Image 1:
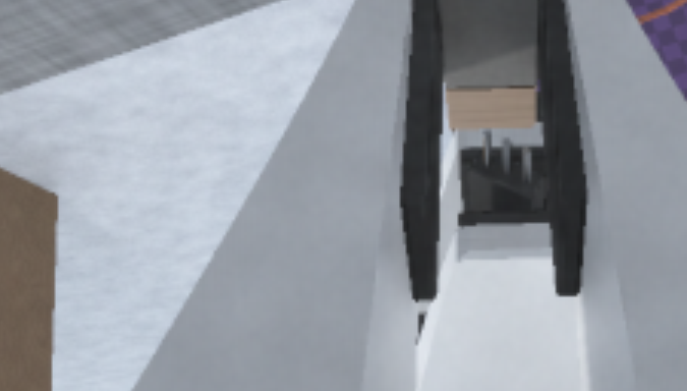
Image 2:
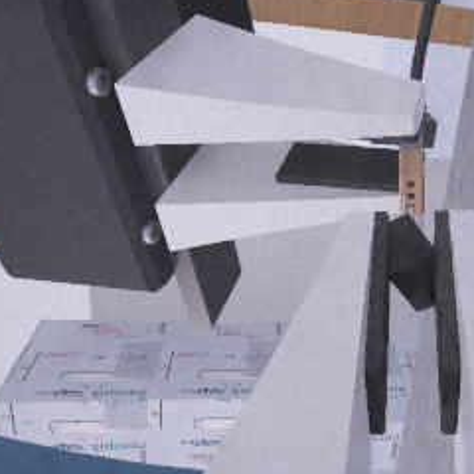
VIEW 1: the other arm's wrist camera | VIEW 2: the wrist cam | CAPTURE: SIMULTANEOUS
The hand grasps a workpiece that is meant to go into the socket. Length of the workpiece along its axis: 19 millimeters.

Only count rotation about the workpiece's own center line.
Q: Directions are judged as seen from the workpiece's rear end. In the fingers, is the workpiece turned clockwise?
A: No
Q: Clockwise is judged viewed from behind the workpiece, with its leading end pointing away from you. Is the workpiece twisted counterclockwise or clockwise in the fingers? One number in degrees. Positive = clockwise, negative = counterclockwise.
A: -30
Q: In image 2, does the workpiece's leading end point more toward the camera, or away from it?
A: Away
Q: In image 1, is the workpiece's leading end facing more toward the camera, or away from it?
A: Toward
